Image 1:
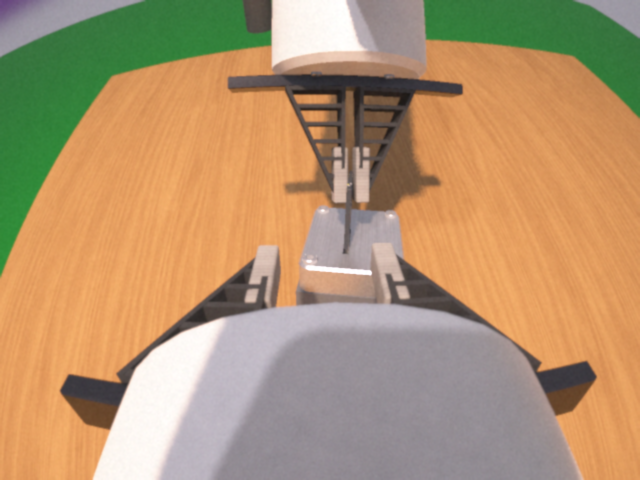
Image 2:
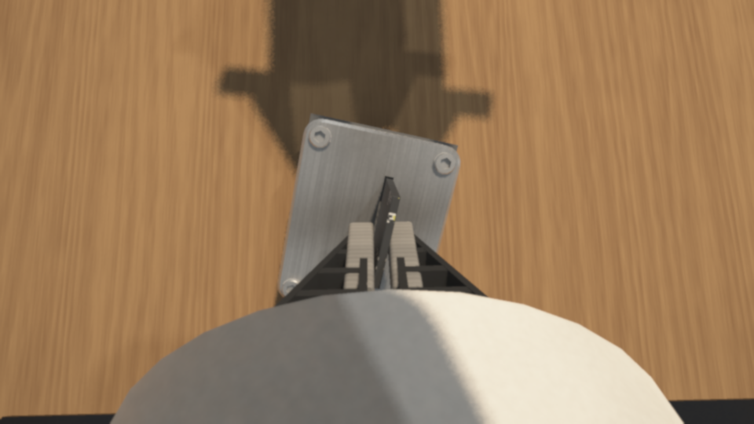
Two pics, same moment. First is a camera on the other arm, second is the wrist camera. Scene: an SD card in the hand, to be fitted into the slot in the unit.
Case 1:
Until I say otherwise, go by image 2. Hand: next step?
It's lined up and straight, so slide it straight in.

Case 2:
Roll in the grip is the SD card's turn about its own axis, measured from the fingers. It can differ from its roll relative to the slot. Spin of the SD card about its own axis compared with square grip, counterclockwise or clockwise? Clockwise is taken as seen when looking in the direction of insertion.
clockwise
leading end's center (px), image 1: [347, 236]
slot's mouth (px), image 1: [347, 240]
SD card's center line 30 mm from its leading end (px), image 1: [350, 183]
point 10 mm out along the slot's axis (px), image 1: [348, 223]
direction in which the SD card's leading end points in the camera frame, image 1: [-0.01, 0.86, 0.52]
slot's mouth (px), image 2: [381, 213]
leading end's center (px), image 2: [381, 215]
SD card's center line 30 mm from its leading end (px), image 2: [385, 241]
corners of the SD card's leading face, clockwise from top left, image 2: [386, 178], [392, 179], [377, 250], [370, 249]
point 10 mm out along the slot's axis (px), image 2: [382, 220]
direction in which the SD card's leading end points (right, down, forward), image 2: [-0.02, -0.21, 0.98]
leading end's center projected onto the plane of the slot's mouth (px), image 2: [381, 213]
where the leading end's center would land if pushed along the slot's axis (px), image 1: [347, 240]
